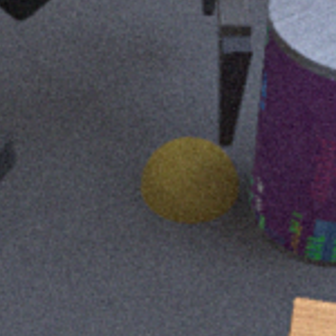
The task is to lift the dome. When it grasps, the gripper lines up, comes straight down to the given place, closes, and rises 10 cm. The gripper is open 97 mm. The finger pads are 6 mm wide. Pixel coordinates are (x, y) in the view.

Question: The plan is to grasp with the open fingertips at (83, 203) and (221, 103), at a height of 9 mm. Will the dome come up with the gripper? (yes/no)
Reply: no
